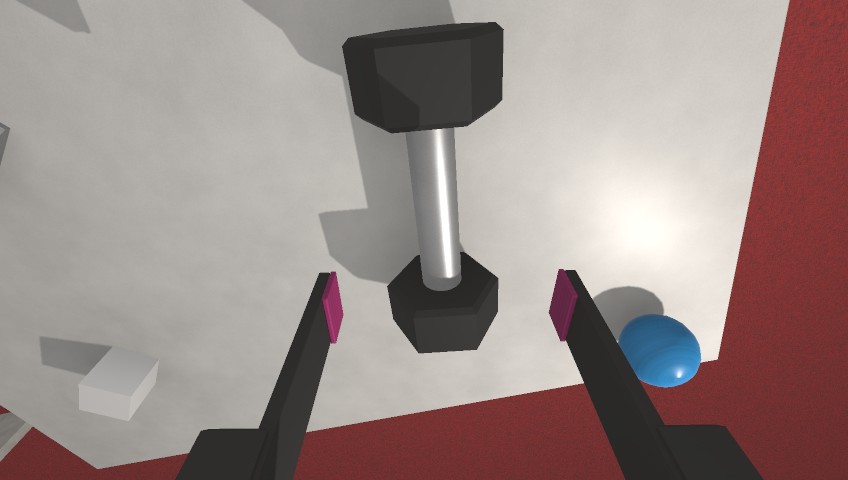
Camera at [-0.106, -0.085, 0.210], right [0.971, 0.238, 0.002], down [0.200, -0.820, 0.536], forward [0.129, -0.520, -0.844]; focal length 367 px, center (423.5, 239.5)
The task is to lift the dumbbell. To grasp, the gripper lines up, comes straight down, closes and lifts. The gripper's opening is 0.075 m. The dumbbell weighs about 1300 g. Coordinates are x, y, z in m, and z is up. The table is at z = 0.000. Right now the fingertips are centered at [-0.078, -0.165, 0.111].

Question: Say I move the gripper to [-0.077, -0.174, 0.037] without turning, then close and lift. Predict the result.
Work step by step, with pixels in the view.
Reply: Open fingertips: [367, 213] and [507, 211]
Their height above the table: 0.037 m
Way in: clear.
The fingers overlap it by 0.006 m from their tips.
They meet a corner or a slope.
That's too steep for friction to hold.
Answer: It slips out of the fingers as they lift.

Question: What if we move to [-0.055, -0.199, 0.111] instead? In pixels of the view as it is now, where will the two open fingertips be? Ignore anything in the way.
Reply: [387, 364] and [571, 362]

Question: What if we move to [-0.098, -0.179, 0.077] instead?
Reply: [308, 256] and [477, 255]
